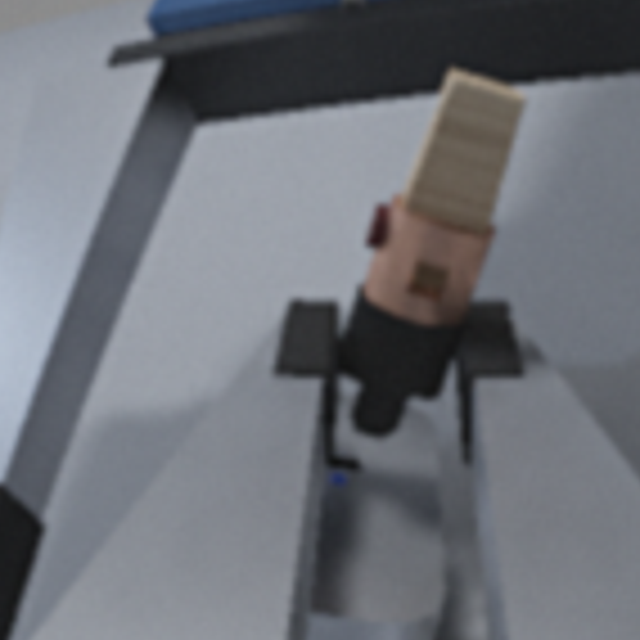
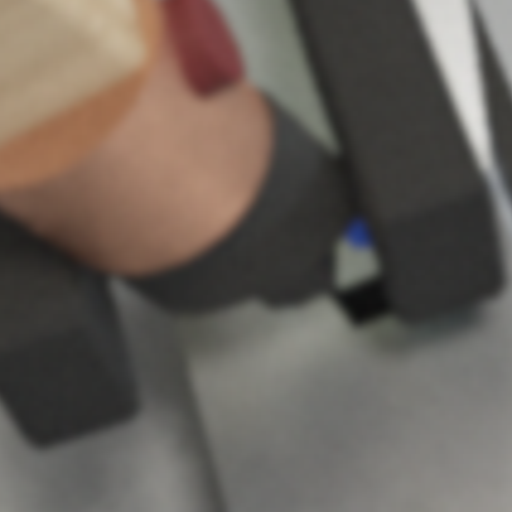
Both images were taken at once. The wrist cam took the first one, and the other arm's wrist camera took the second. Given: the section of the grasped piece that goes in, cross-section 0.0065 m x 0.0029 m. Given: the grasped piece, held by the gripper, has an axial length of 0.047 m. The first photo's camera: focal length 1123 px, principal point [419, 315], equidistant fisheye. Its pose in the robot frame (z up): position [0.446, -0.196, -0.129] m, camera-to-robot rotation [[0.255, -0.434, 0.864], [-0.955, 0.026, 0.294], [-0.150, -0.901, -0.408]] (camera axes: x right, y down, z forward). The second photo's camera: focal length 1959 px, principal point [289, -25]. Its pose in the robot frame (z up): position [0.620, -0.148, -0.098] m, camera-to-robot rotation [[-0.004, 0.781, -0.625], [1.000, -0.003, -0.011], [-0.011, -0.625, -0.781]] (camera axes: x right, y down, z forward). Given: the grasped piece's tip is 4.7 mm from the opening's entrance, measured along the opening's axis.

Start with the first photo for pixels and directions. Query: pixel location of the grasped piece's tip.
[368, 433]
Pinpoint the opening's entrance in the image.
[340, 462]
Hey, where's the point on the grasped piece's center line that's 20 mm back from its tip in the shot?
[416, 295]
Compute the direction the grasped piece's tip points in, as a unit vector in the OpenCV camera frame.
[-0.30, 0.88, 0.37]
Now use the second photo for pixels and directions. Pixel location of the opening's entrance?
[382, 294]
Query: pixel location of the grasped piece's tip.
[315, 287]
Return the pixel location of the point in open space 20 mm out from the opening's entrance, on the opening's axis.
[284, 143]
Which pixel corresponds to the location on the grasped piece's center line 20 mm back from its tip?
[152, 159]
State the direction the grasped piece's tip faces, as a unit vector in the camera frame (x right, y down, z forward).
[0.43, 0.45, 0.78]
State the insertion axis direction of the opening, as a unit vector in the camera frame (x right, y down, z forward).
[0.30, 0.53, 0.79]
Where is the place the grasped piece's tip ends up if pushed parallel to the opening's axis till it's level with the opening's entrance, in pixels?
[337, 318]
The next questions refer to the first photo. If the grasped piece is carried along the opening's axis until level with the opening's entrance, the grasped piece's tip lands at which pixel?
[364, 464]
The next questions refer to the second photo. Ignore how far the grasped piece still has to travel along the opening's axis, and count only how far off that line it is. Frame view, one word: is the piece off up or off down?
down
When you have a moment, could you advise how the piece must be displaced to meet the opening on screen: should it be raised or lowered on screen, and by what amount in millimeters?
Raised, 1 mm
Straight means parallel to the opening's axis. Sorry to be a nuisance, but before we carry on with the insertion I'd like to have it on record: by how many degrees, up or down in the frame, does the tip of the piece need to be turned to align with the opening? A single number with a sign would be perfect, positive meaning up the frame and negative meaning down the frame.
-3°
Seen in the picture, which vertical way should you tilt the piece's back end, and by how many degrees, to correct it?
Up, 3°
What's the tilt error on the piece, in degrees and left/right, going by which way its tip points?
8° right
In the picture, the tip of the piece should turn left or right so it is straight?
left
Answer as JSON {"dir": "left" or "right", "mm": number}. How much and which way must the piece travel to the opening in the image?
{"dir": "right", "mm": 3}
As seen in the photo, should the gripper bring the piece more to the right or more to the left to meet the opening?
It should bring it more to the right.
